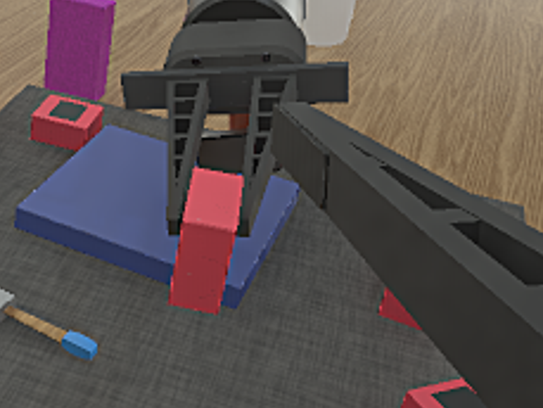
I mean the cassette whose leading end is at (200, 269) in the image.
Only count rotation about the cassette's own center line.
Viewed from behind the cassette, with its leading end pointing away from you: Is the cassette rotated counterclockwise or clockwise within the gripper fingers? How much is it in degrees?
Counterclockwise, 13.7 degrees
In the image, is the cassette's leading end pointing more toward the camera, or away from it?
Toward
